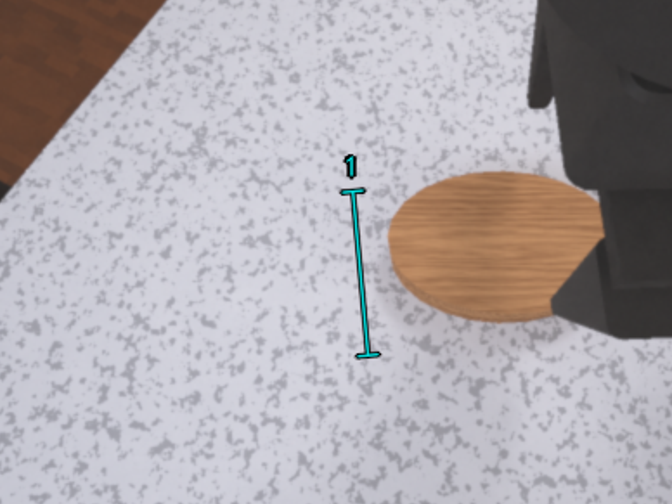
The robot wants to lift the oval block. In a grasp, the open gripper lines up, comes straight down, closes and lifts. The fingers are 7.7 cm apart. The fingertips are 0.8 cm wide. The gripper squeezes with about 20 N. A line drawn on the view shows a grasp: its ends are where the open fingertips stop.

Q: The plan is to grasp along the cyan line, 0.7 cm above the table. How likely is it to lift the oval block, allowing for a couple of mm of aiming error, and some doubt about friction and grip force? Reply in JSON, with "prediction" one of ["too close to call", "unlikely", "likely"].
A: {"prediction": "unlikely"}
